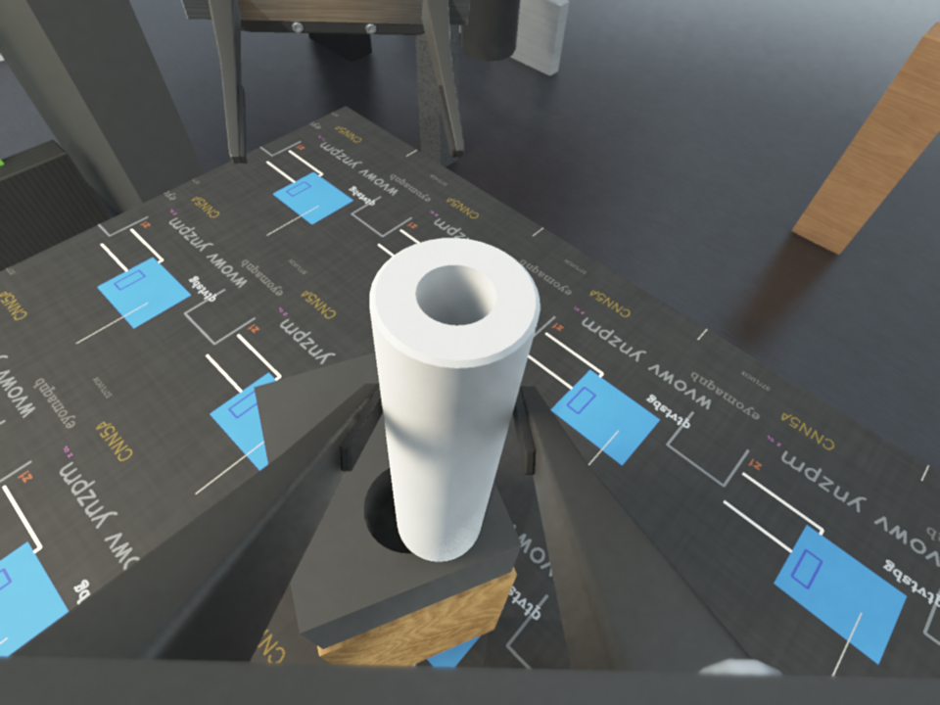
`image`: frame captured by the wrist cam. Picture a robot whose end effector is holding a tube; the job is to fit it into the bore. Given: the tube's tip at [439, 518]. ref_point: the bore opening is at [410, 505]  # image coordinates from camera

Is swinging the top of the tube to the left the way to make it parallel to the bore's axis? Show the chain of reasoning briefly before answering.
Leading end at [439, 518]
50 mm back along its center line: [444, 451]
If it were straight, that would be at [436, 450]
The difference has a component of 7.7 px to the right
At about 4.09 px/mm, that's 7.7 / 4.09 = 1.9 mm
Its top leans asin(1.9 / 50) = 2° that way, so its leading end points to the left
=> yes
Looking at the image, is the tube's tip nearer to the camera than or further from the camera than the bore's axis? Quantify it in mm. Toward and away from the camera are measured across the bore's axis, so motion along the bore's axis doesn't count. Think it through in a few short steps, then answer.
Leading end at [439, 518], bore at [410, 505]
Gap along the axis ≈ 4.0 mm
Pushed straight in, it lands at [439, 522]
Its miss has a component of 20.6 px nearer to the camera
Scale that way ≈ 2.99 px/mm
Offset = 20.6 / 2.99 = 6.9 mm
=> nearer, 6.9 mm
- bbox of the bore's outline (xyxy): [363, 461, 457, 553]
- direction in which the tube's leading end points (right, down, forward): [-0.07, 0.58, 0.81]
